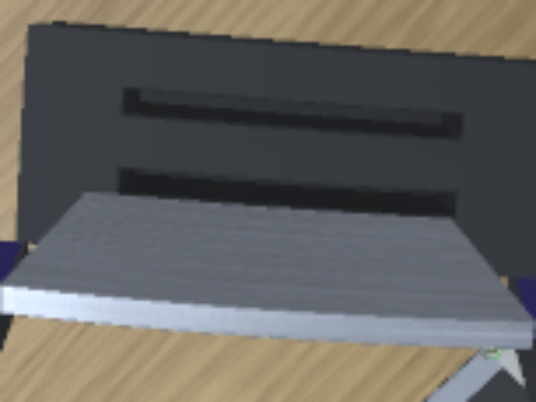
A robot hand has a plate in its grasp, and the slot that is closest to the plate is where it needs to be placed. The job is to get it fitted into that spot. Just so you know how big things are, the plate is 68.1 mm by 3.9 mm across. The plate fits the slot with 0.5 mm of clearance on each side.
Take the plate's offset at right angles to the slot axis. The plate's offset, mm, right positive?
-4.1 mm

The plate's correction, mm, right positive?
4.1 mm

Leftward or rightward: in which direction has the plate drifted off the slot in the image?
Leftward
